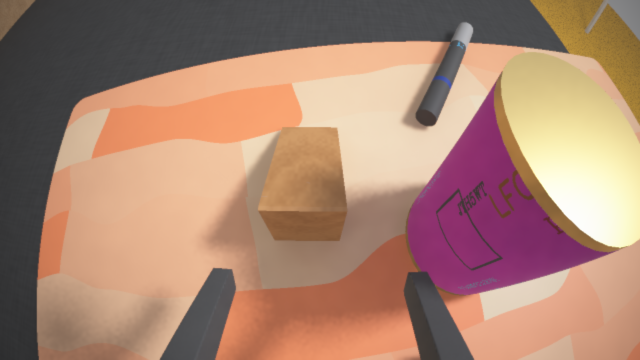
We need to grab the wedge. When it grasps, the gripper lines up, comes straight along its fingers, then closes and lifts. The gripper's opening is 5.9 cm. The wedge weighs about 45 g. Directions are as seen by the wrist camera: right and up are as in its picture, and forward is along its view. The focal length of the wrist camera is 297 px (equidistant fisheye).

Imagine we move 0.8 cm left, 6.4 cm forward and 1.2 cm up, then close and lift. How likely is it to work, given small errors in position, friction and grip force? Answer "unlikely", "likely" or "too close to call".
likely

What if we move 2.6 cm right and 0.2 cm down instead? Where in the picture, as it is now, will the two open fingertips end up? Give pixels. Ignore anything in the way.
(310, 287) and (471, 281)

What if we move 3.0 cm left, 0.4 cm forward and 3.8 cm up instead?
(159, 169) and (317, 171)
